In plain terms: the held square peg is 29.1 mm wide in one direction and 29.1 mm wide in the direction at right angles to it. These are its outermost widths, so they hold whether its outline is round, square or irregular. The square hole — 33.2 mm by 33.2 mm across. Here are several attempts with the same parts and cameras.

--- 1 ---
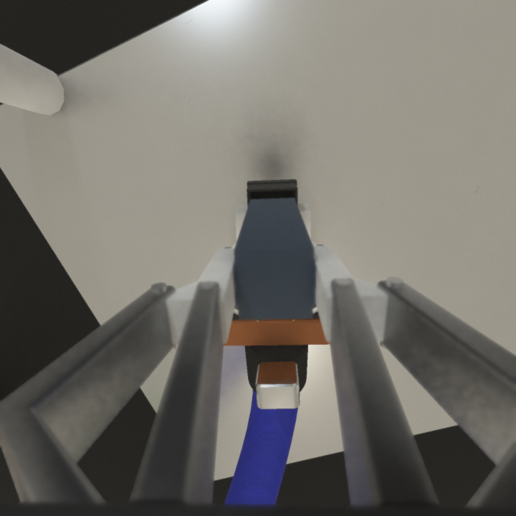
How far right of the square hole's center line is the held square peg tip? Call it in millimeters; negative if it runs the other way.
0.0

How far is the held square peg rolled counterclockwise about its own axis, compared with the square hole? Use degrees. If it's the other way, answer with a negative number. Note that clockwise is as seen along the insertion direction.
0.0

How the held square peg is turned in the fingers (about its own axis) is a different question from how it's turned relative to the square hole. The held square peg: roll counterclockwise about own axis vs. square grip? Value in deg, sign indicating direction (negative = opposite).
0.0

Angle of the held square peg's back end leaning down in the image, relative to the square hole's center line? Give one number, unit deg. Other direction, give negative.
0.0
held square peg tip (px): (272, 220)
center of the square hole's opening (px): (272, 214)

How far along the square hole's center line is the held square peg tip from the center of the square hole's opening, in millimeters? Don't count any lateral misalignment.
Hard to tell from nearly end-on: about 5 to 30 mm. A side view would help.

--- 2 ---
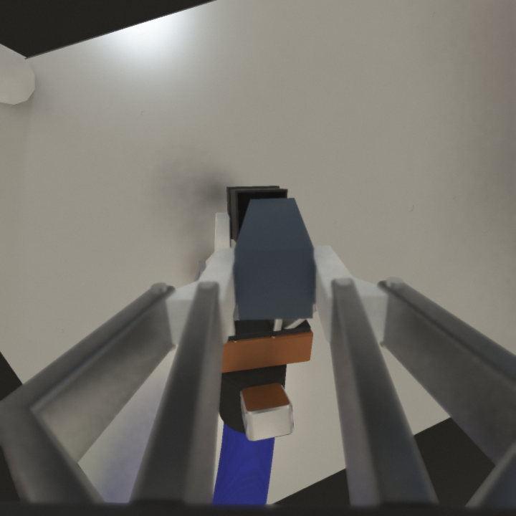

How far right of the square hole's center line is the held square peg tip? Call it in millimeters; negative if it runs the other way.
6.2

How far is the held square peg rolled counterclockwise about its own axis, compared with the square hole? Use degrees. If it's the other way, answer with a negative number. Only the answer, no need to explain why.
2.2

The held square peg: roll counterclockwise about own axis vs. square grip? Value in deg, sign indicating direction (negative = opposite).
0.0

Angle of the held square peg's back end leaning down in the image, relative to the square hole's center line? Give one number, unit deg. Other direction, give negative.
6.8
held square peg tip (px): (272, 220)
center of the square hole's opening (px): (262, 216)

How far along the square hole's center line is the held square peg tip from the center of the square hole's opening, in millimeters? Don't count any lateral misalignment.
Hard to tell from nearly end-on: about 0 to 16 mm. A side view would help.

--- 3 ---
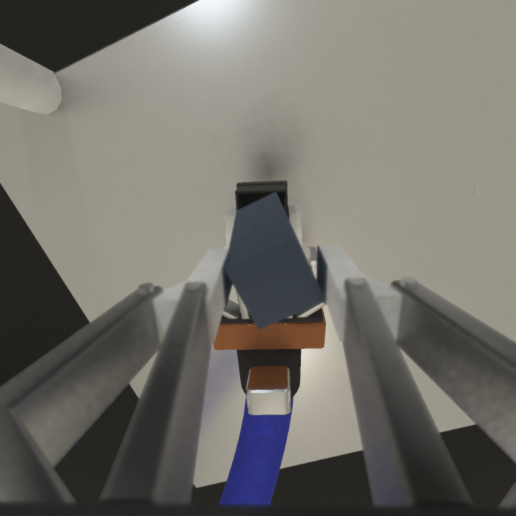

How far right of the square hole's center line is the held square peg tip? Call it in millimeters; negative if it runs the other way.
2.7

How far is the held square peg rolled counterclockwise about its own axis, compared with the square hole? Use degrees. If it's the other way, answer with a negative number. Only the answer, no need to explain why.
23.1

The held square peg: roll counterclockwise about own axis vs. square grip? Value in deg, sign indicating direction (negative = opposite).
23.1

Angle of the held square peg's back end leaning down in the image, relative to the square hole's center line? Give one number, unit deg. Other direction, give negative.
0.0
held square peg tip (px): (265, 220)
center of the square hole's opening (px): (261, 216)

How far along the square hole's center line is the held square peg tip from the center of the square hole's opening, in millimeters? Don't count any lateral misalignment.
Hard to tell from nearly end-on: about 0 to 24 mm. A side view would help.

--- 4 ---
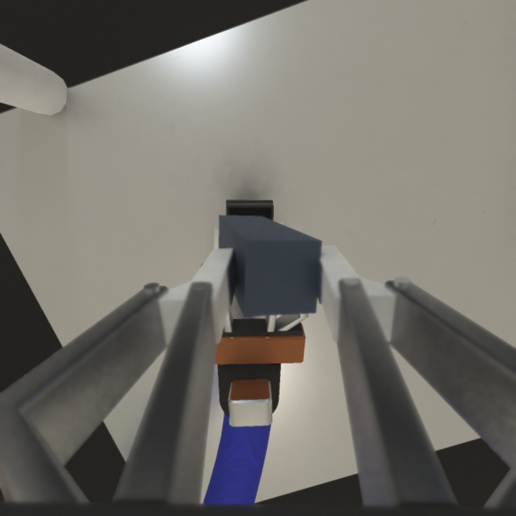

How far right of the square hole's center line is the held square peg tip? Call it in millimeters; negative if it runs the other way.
-7.2

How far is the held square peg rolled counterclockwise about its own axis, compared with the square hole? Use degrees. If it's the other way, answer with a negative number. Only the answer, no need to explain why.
-2.2

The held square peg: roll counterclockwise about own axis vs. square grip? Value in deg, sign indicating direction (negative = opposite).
-4.5

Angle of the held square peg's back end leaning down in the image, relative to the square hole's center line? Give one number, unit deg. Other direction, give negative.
-1.6
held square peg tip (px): (240, 237)
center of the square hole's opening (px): (250, 229)

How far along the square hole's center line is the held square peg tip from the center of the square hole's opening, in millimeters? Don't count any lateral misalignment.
Hard to tell from nearly end-on: about 16 to 42 mm. A side view would help.

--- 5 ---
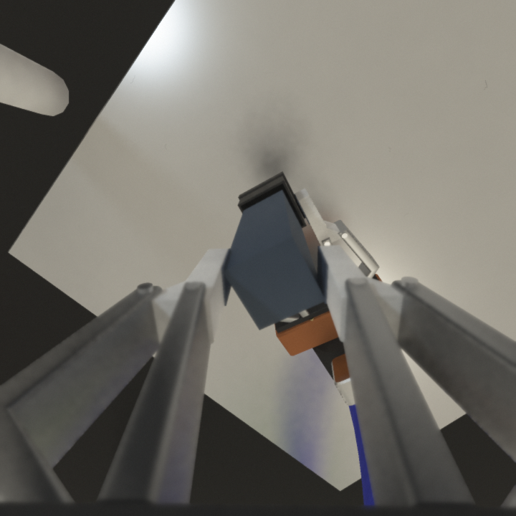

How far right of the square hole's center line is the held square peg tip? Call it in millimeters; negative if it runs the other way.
0.2

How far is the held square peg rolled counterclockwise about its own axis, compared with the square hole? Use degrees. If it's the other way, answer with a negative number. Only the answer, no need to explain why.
0.0

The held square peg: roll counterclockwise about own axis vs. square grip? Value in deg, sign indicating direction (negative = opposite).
26.1

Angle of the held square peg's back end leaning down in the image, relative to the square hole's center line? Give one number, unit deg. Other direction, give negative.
0.2
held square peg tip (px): (272, 219)
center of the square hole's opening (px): (272, 215)

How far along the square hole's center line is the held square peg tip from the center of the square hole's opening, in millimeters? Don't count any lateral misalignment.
Hard to tell from nearly end-on: about 0 to 21 mm. A side view would help.

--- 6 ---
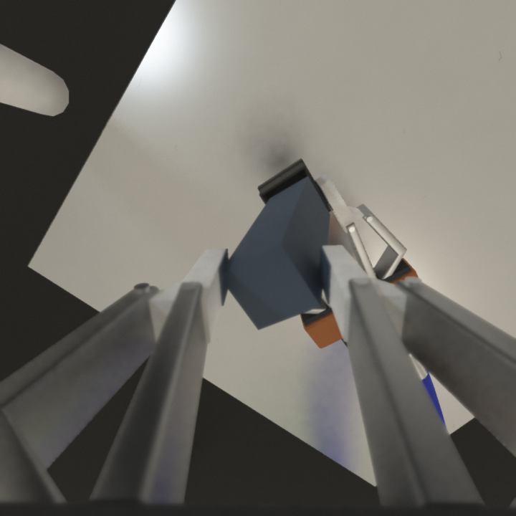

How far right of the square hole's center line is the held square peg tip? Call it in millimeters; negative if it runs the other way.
2.0

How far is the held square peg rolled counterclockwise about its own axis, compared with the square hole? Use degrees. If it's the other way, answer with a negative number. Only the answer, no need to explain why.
-0.3

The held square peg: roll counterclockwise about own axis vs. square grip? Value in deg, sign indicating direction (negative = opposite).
31.0

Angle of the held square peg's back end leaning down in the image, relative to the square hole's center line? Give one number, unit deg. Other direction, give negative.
6.9
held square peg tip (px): (299, 206)
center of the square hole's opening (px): (295, 203)

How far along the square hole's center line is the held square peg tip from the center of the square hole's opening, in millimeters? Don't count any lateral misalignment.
Hard to tell from nearly end-on: about 0 to 21 mm. A side view would help.

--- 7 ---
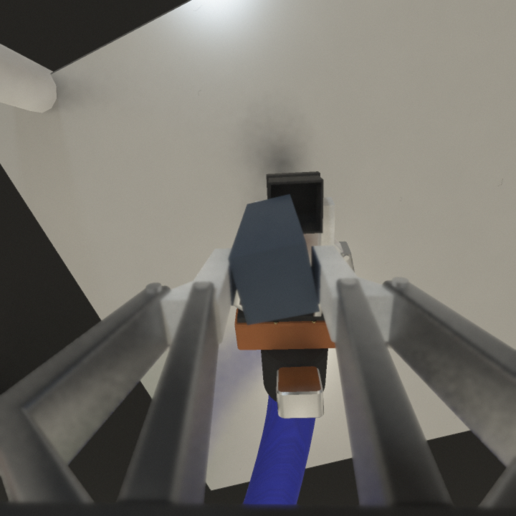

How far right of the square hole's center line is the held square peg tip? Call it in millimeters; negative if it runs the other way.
-15.4

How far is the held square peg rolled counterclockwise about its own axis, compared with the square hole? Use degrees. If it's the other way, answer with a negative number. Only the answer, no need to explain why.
10.4

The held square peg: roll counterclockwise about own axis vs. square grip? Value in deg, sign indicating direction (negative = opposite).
11.1

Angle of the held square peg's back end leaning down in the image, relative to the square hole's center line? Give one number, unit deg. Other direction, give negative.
0.0
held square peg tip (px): (273, 220)
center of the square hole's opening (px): (296, 208)

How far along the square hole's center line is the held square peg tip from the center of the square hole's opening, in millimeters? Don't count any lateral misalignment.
Hard to tell from nearly end-on: about 0 to 13 mm. A side view would help.

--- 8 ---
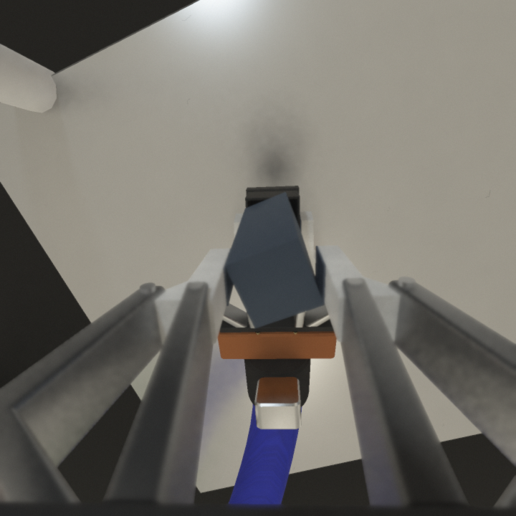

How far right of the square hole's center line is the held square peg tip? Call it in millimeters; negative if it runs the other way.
0.1

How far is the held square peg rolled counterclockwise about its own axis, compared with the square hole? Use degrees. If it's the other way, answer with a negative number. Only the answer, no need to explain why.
20.2

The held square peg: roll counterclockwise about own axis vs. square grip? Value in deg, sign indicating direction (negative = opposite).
20.2

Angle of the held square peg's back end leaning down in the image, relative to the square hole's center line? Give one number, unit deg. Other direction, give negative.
-0.2
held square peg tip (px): (273, 220)
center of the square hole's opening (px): (273, 224)

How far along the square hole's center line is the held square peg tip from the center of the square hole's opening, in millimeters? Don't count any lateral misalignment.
Hard to tell from nearly end-on: about 0 to 11 mm. A side view would help.
